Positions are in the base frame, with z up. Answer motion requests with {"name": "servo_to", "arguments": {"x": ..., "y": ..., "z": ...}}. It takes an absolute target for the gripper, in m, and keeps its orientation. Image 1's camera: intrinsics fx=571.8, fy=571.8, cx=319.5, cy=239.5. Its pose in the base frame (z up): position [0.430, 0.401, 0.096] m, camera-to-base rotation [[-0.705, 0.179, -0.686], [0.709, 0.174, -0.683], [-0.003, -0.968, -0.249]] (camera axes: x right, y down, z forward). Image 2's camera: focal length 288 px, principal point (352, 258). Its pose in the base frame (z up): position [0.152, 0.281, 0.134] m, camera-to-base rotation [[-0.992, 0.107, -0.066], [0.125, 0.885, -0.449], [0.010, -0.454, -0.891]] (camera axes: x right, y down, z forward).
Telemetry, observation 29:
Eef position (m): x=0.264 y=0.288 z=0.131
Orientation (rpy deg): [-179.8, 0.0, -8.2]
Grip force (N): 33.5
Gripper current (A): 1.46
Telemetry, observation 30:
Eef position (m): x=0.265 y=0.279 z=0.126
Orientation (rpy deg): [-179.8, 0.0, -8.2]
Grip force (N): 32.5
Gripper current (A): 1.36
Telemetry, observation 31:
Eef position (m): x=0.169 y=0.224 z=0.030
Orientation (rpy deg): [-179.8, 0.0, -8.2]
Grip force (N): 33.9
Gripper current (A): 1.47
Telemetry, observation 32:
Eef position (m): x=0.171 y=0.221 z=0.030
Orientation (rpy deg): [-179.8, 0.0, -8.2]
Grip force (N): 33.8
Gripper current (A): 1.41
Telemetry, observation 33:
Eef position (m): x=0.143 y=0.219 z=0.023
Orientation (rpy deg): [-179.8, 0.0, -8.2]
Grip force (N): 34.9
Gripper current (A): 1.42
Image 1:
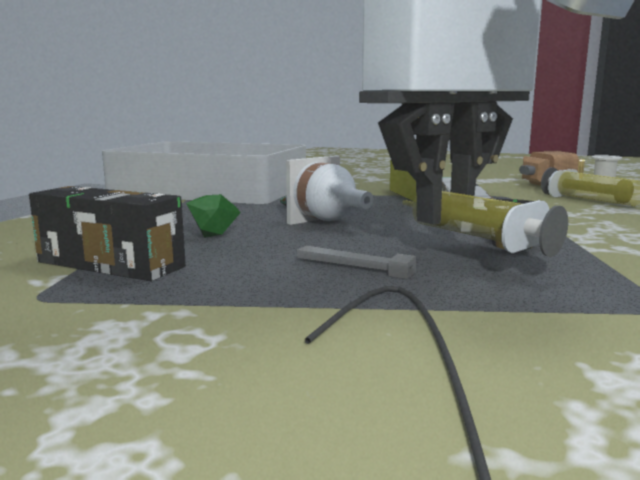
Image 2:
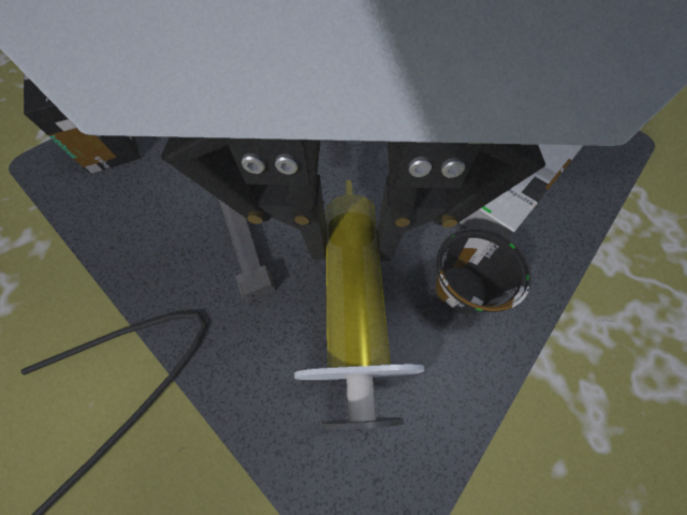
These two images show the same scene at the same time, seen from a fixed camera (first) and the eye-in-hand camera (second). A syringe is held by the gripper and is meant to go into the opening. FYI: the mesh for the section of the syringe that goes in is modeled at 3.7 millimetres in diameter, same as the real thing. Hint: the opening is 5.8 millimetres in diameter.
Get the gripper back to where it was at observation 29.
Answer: {"name": "servo_to", "arguments": {"x": 0.264, "y": 0.288, "z": 0.131}}

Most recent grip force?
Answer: 34.9 N

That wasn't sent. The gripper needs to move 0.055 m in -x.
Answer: {"name": "servo_to", "arguments": {"x": 0.088, "y": 0.219, "z": 0.023}}

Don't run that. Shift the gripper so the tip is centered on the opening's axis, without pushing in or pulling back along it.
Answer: {"name": "servo_to", "arguments": {"x": 0.140, "y": 0.219, "z": 0.019}}
